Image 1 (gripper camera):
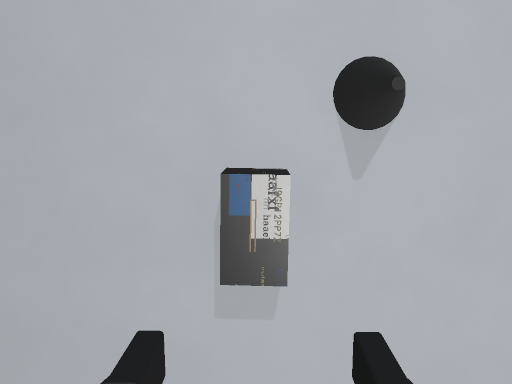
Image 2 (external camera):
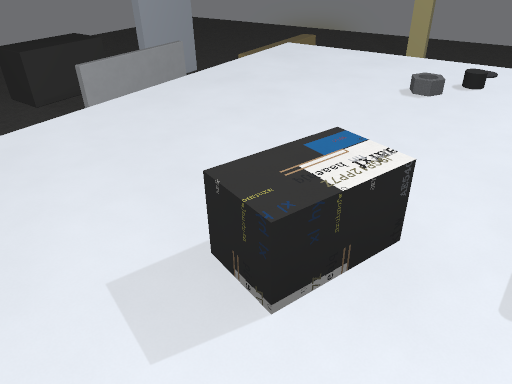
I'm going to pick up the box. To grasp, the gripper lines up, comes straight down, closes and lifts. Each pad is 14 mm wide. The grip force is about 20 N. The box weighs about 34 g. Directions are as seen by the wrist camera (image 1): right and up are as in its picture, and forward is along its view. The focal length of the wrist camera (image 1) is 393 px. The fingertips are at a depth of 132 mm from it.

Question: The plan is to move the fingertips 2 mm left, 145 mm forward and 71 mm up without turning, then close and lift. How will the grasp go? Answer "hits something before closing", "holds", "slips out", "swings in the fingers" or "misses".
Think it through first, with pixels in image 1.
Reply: Open fingertips: (209, 168) and (299, 168)
Their height above the table: 11 mm
Way in: clear.
The fingers overlap it by 30 mm from their tips.
Width at the pads: 43 mm
Once gripped, the pads press on it head-on.
Weight: about 34 g
Center of mass: (255, 223), 36 mm horizontally from the middle of where it's gripped
The pads can hold that.
Answer: holds

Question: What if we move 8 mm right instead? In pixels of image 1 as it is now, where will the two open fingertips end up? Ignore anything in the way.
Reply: (187, 354) and (375, 355)

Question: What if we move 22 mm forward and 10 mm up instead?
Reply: (178, 304) and (338, 305)
